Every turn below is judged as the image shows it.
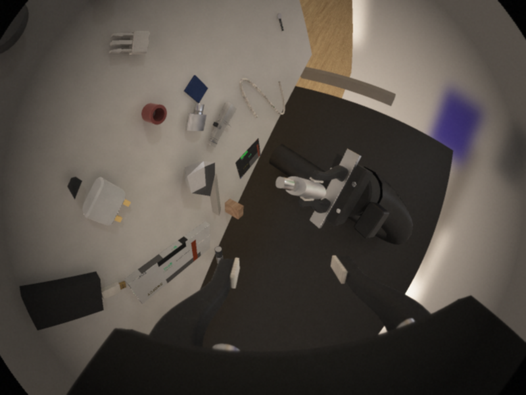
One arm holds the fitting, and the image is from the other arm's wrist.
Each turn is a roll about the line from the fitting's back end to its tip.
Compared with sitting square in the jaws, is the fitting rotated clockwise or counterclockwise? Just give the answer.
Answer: Counterclockwise
